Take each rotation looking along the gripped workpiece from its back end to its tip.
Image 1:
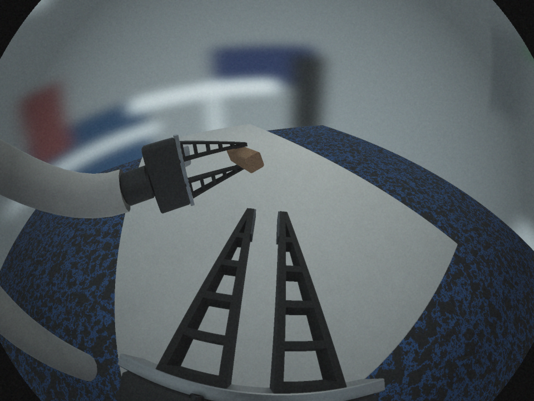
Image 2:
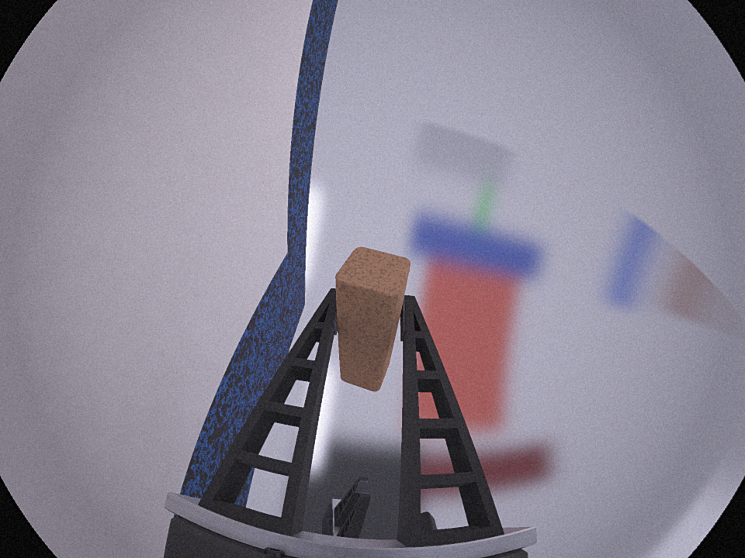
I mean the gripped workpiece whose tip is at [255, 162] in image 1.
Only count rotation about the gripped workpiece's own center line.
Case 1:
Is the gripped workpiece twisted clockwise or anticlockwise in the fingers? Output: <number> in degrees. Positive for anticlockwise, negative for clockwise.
-15.3
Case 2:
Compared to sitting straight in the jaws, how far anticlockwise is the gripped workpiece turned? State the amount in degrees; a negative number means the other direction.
-15.3
